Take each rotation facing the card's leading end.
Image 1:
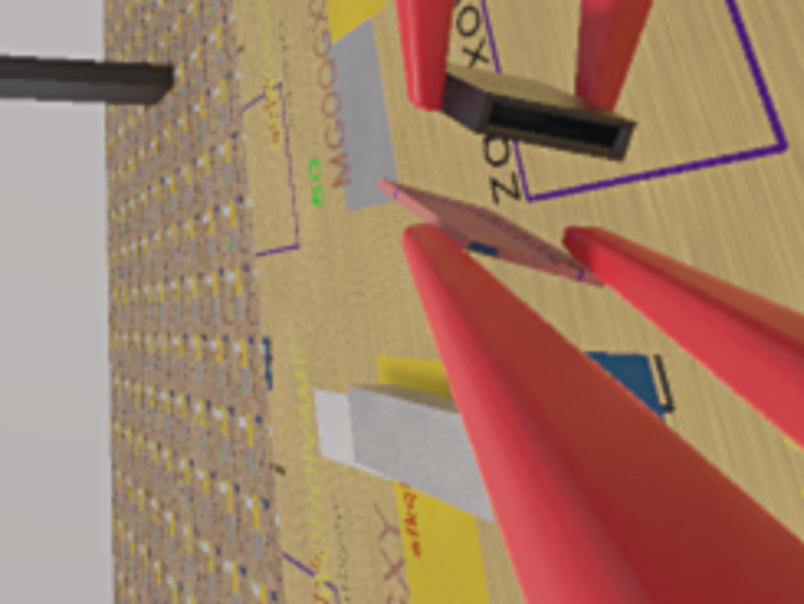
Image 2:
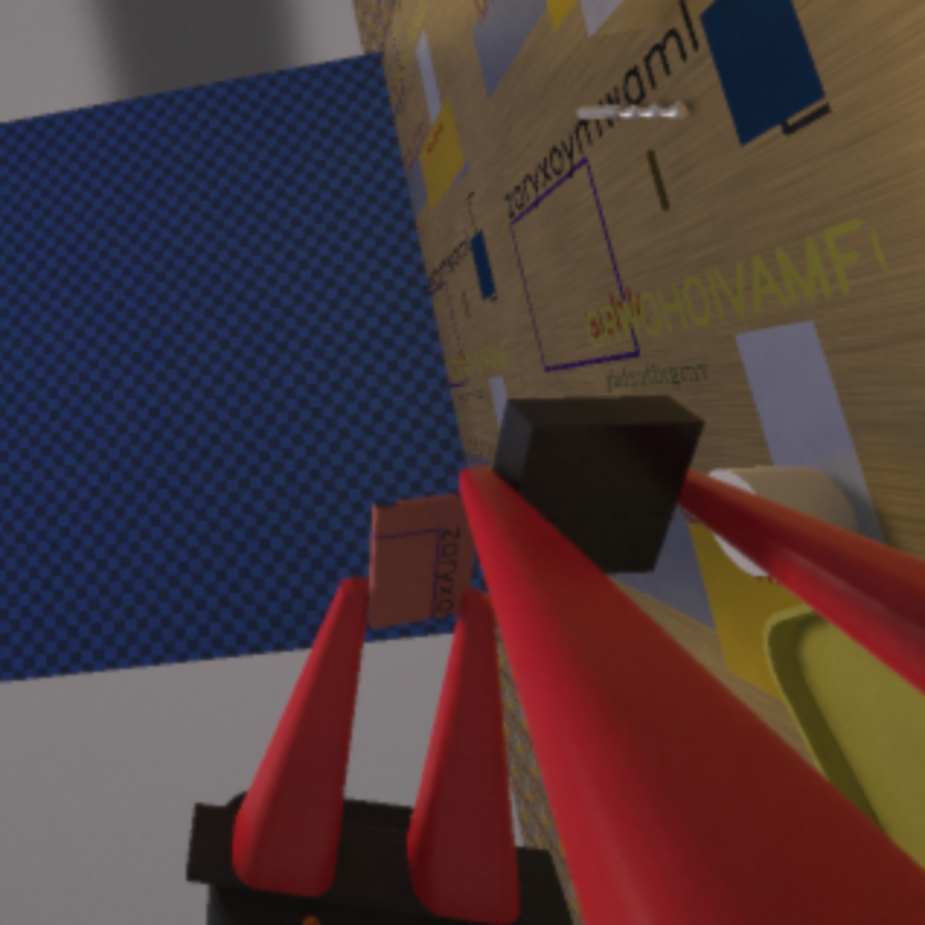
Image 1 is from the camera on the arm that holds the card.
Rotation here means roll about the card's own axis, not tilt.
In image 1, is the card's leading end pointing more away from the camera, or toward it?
away

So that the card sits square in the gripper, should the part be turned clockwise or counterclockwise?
clockwise

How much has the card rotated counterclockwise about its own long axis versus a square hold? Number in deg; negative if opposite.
15.9
